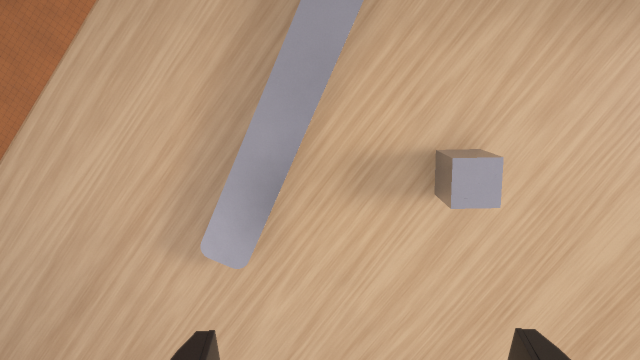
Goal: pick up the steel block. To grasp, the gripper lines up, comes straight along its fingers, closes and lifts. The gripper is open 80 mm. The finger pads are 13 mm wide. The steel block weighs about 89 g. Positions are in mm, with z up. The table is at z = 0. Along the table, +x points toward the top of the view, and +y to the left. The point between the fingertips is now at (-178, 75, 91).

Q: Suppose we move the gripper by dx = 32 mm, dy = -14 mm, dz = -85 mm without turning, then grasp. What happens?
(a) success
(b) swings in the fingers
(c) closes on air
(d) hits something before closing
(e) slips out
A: d

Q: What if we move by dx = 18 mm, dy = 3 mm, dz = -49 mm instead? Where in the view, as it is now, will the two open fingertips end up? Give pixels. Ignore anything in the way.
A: (239, 228) and (450, 226)
